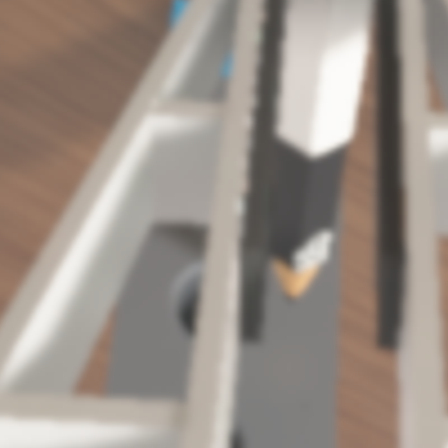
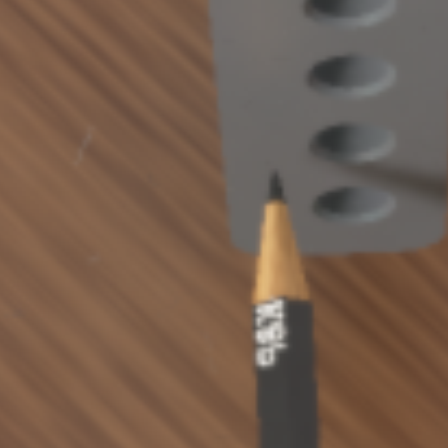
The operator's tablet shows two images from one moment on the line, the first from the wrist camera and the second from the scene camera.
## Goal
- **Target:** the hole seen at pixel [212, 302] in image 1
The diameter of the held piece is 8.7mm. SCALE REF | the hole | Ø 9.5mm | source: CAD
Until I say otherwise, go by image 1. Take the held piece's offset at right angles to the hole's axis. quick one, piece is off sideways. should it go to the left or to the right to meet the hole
to the left

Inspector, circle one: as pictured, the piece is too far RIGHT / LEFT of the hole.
Right

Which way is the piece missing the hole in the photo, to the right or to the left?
It's missing it to the right.
